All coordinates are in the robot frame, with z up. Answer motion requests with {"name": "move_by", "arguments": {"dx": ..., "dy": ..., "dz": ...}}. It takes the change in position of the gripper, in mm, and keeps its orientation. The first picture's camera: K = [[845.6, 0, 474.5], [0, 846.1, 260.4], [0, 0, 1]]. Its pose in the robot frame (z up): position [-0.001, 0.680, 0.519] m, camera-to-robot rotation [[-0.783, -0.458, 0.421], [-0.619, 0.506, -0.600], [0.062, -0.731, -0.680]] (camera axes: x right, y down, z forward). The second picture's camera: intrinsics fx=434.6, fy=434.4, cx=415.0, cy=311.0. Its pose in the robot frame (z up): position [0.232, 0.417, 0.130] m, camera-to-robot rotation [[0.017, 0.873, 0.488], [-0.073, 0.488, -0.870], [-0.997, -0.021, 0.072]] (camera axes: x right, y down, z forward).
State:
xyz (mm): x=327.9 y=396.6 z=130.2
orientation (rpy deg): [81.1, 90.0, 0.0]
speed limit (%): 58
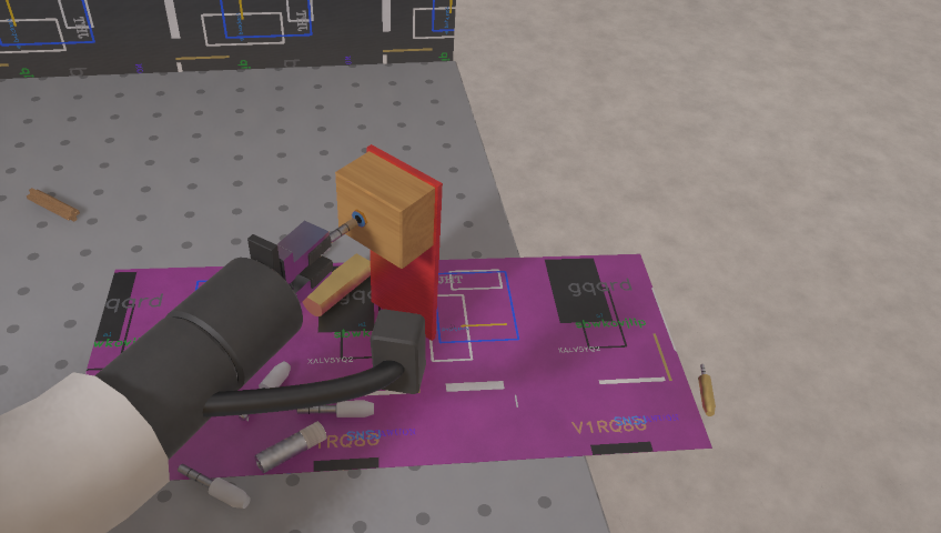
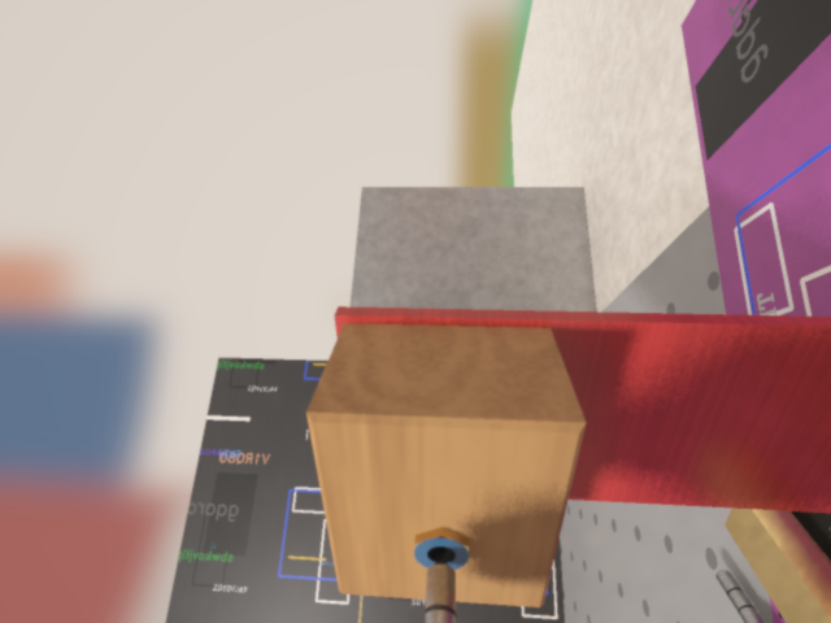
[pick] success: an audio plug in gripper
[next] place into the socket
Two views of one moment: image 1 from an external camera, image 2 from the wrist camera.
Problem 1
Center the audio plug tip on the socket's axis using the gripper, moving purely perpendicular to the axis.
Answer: {"name": "move_by", "arguments": {"dx": 0.1, "dy": 0.0, "dz": 0.0}}
